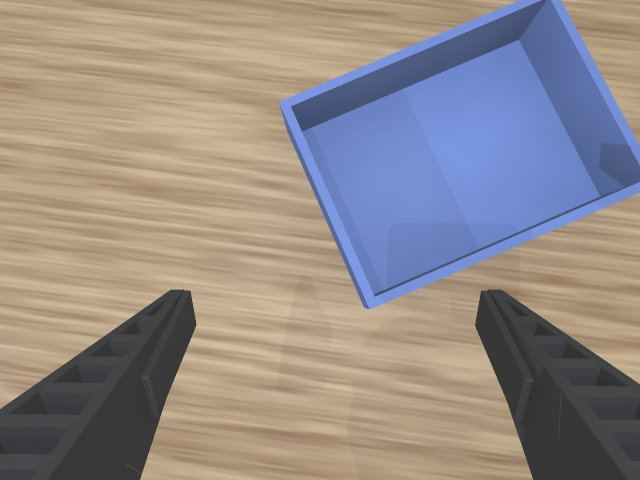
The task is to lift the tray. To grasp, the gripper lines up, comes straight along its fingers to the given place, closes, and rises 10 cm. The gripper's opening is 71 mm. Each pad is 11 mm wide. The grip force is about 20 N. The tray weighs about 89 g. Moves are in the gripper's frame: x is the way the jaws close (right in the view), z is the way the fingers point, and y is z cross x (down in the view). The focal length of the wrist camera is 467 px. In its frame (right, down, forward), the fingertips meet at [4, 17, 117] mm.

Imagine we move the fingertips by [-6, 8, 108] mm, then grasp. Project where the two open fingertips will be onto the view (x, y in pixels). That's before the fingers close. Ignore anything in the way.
[245, 182] and [398, 181]

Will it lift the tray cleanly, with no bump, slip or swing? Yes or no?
Yes
